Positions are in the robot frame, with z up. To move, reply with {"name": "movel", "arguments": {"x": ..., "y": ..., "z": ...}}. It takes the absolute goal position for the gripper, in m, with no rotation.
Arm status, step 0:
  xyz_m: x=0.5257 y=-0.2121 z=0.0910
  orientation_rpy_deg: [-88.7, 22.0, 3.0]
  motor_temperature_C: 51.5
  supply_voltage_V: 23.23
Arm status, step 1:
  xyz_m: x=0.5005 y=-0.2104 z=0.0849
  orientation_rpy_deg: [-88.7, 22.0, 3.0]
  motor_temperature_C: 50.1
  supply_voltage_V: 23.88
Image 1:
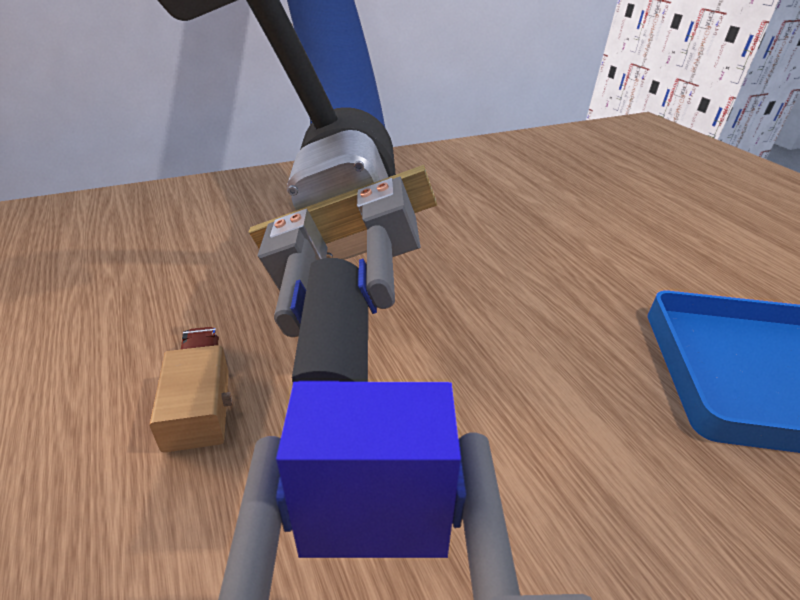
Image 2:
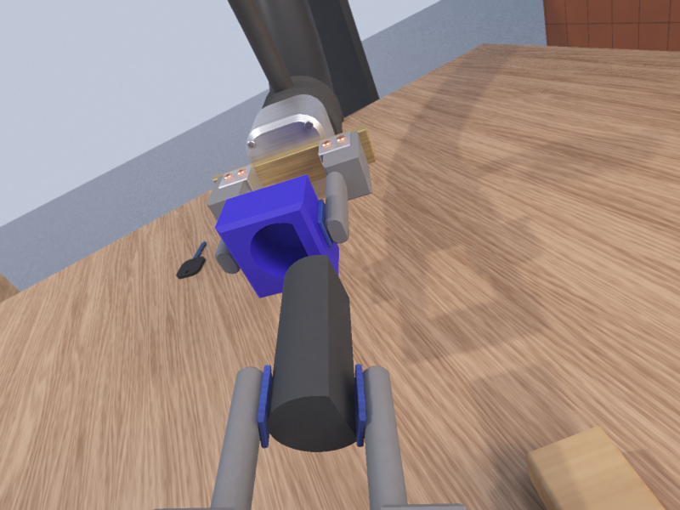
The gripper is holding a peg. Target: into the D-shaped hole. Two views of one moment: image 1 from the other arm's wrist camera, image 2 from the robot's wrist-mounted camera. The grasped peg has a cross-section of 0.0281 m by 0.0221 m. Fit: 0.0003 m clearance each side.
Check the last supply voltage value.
23.88 V
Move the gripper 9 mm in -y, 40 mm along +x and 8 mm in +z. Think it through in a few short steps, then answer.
Now at x=0.5005 y=-0.2104 z=0.0849
Move by x=0.0400 y=-0.0090 z=0.0080
x: 0.5005 + 0.0400 = 0.5405
y: -0.2104 - 0.0090 = -0.2194
z: 0.0849 + 0.0080 = 0.0929
Answer: {"name": "movel", "arguments": {"x": 0.5405, "y": -0.2194, "z": 0.0929}}
